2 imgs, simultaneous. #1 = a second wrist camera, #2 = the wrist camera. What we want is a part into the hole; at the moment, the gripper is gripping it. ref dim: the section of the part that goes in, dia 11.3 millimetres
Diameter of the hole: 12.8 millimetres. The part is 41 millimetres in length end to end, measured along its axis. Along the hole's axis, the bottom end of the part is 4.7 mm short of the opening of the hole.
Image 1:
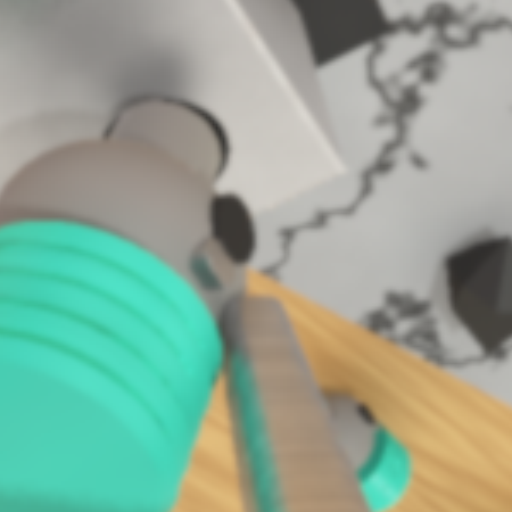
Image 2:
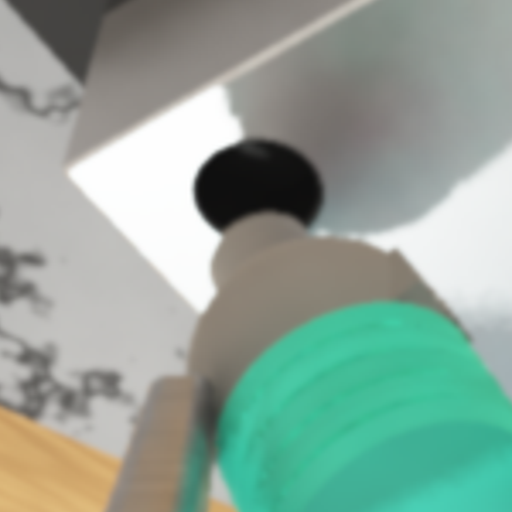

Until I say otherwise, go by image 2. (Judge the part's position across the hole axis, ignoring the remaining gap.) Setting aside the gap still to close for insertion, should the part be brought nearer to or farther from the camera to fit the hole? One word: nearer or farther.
nearer

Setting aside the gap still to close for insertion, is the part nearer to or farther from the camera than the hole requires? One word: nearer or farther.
farther

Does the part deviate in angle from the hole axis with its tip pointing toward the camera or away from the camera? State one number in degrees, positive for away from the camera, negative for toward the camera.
6

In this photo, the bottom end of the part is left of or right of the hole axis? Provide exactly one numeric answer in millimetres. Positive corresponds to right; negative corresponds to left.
0.7

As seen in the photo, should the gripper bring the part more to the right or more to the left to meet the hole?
It should bring it more to the left.
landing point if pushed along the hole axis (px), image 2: [261, 230]
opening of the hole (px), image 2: [257, 194]
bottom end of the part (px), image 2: [259, 258]
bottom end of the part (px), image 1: [168, 143]
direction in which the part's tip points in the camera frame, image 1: [0.33, -0.61, 0.72]
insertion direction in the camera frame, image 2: [-0.02, -0.59, 0.80]
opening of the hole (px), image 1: [164, 153]
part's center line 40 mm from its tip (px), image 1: [29, 447]
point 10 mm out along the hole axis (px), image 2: [252, 253]

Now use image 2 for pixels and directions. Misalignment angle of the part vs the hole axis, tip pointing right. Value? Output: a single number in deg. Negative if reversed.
-20

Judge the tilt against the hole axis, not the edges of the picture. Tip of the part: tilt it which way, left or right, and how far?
20° to the right
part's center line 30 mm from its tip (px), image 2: [365, 443]
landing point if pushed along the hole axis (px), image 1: [164, 116]
